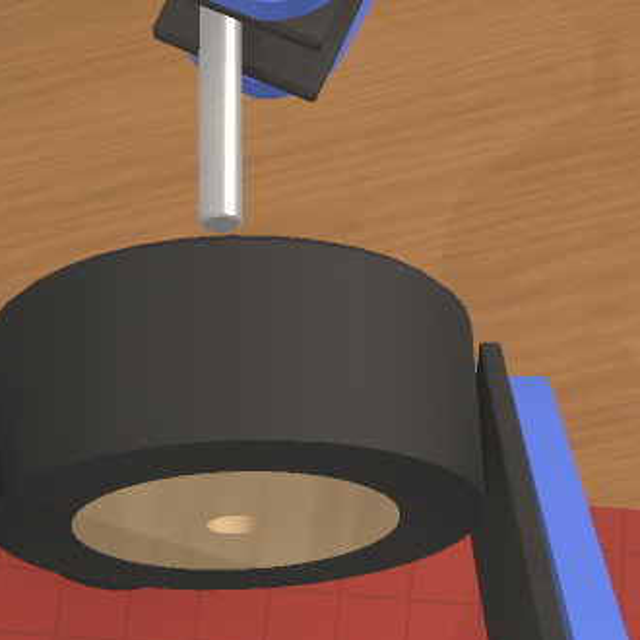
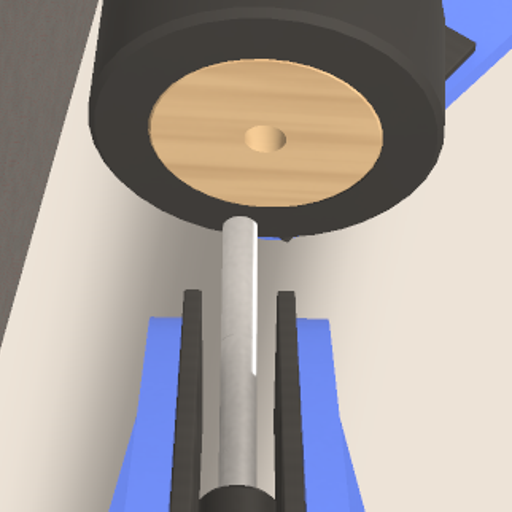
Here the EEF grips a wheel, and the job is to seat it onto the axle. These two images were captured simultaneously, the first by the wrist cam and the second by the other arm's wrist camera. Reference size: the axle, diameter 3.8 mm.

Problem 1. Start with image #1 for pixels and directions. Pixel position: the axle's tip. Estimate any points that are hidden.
[220, 224]
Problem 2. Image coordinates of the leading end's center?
[230, 338]
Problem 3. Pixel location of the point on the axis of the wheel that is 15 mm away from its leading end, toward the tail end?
[235, 506]
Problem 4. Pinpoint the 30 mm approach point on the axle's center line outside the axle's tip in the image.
[219, 556]
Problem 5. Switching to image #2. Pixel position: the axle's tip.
[240, 225]
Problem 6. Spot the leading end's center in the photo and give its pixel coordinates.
[265, 139]
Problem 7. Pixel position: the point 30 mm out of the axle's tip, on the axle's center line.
[242, 25]
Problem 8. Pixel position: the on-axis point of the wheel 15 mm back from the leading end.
[272, 38]
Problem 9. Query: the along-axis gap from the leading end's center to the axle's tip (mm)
12 mm
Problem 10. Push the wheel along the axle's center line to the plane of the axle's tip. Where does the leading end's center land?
[265, 220]
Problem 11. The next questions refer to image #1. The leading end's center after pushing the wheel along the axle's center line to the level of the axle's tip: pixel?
[230, 212]
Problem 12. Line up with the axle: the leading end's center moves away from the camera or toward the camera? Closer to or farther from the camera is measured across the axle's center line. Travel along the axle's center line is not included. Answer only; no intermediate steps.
away
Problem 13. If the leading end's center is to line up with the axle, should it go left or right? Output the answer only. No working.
left
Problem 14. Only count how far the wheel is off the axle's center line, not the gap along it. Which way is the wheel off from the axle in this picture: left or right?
right
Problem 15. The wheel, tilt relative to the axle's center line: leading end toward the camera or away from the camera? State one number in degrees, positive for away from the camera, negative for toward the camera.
+3
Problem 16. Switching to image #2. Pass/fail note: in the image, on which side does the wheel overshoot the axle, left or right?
Right
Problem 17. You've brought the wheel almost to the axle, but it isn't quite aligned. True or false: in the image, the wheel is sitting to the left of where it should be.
False
